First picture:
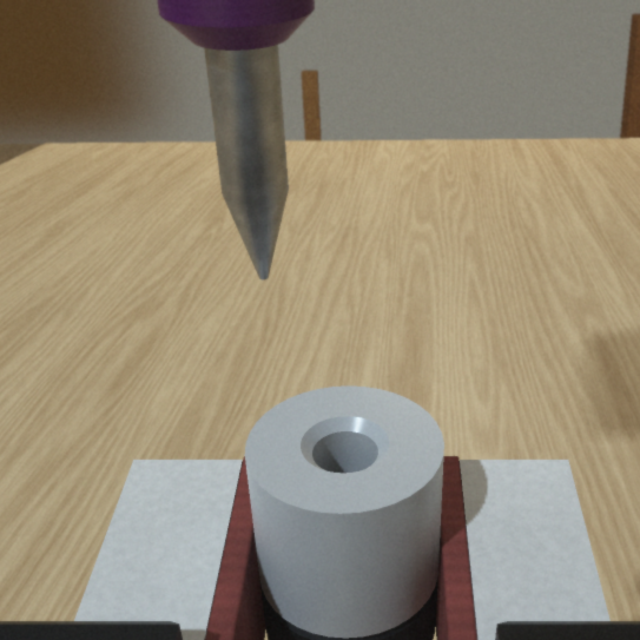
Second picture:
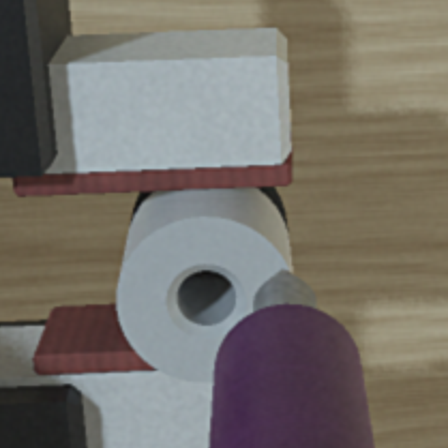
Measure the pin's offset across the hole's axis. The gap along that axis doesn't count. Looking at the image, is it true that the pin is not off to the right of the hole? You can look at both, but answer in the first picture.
Yes

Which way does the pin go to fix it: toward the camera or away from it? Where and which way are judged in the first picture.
Toward the camera, 8.2 mm.
